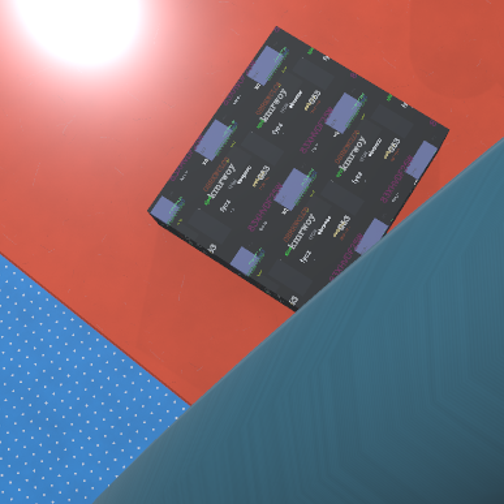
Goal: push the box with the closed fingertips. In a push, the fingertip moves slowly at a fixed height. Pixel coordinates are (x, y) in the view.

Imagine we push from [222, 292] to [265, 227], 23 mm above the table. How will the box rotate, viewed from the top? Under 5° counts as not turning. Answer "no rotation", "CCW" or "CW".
no rotation
